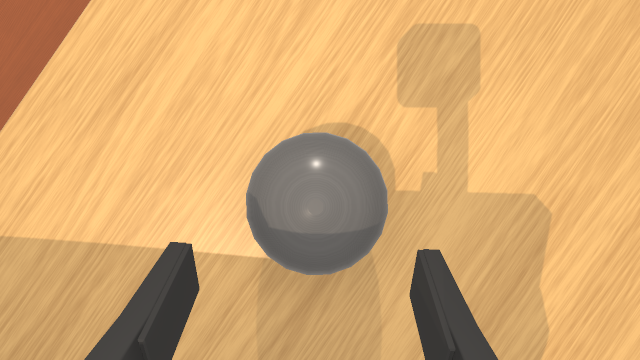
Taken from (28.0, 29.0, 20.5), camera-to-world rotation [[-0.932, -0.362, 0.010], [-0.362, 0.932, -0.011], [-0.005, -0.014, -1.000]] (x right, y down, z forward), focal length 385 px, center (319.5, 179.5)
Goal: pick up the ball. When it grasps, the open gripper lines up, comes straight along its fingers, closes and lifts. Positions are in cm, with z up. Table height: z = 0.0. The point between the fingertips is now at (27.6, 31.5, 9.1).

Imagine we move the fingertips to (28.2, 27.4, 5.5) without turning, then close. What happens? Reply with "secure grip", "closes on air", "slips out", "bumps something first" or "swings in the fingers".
slips out
